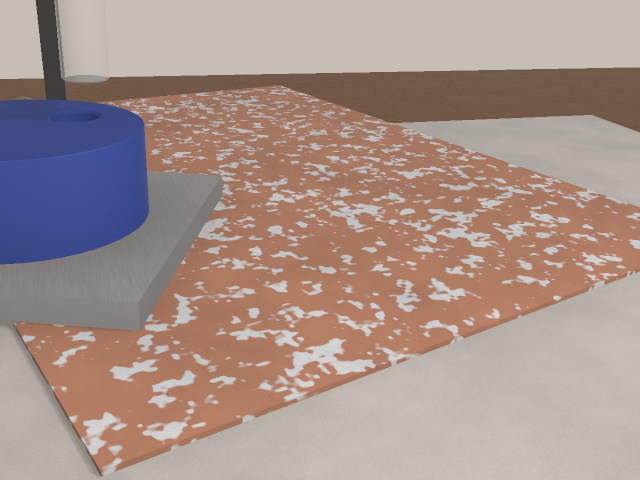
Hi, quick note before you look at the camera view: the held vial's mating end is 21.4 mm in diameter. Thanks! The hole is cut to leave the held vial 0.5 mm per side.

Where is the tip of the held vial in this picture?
(85, 79)
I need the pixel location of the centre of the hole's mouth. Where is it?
(74, 115)
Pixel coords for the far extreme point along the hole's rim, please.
(74, 110)
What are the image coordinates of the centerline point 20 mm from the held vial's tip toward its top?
(82, 35)
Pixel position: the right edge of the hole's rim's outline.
(99, 115)
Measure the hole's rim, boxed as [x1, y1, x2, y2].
[49, 110, 99, 121]
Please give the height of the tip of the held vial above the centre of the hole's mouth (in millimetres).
16.7 mm
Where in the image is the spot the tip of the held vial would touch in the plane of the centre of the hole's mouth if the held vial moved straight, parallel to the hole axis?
(88, 114)
